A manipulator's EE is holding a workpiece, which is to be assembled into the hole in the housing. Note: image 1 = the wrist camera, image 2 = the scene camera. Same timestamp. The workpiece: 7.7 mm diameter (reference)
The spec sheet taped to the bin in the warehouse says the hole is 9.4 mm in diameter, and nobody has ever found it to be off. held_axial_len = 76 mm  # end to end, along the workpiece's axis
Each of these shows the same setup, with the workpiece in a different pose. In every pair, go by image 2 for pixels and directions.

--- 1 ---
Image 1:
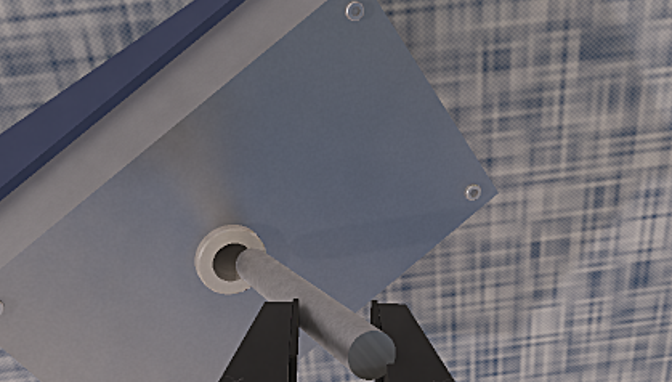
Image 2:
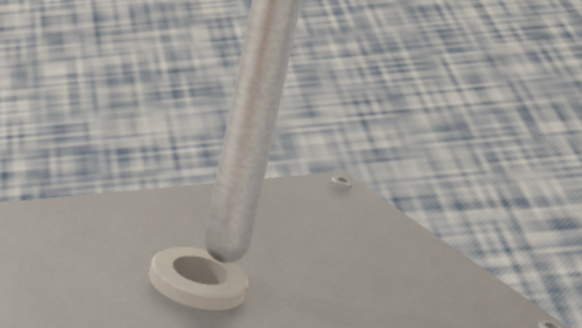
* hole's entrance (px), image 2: [200, 270]

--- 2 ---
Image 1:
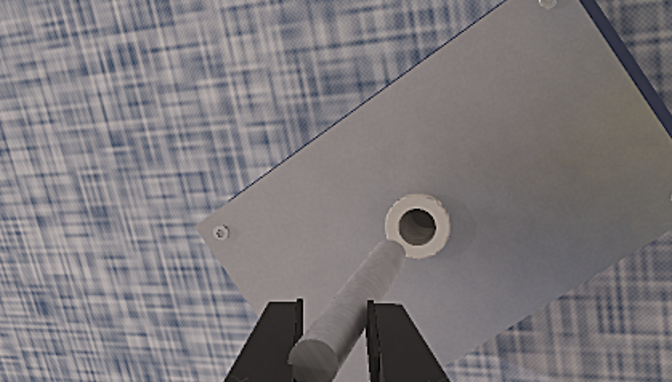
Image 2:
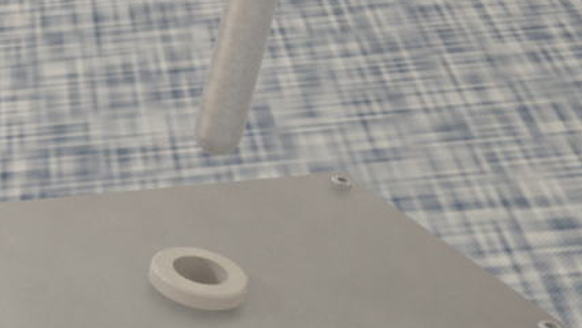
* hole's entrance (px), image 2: [200, 270]

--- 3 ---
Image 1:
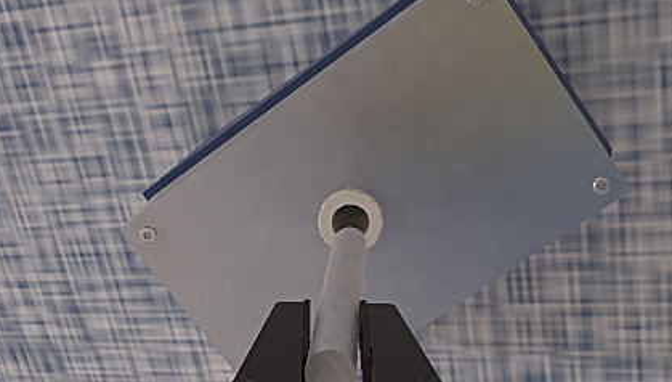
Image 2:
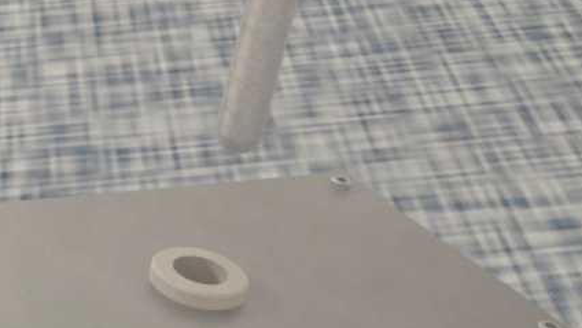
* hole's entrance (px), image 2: [200, 270]

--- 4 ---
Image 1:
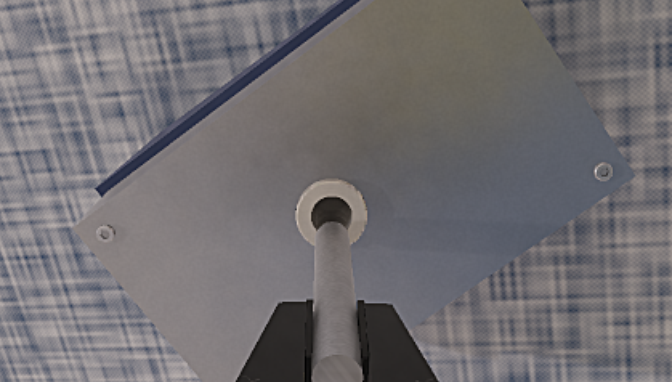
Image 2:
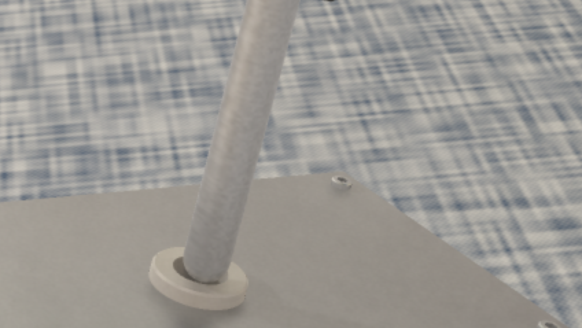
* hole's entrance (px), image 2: [200, 270]

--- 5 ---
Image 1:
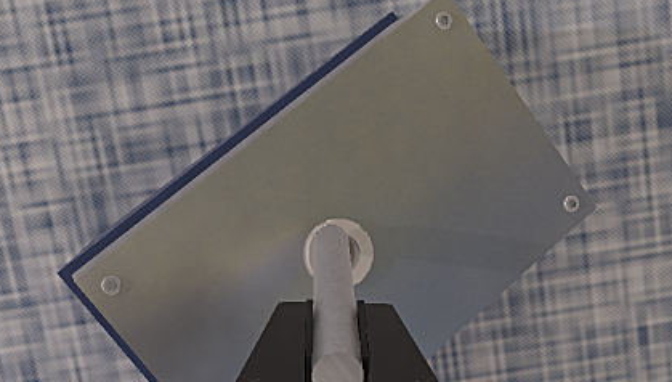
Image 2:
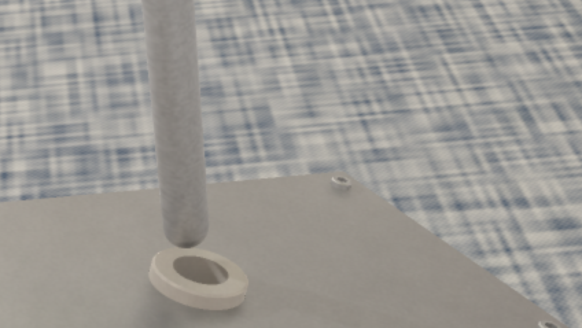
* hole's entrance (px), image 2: [200, 270]

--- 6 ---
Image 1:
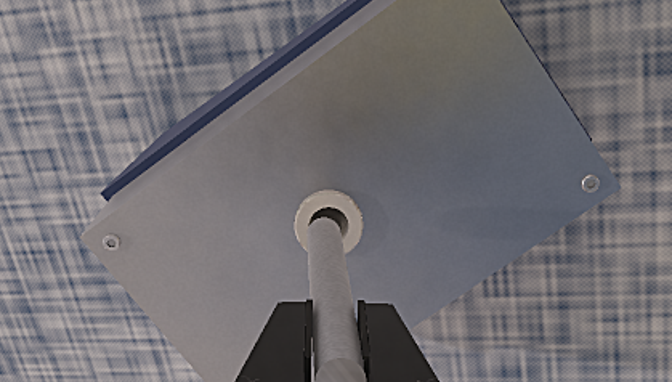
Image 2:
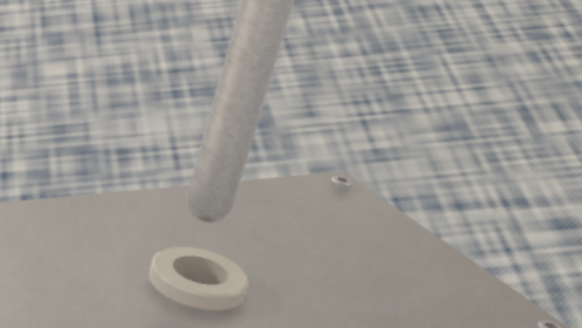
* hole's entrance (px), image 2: [200, 270]
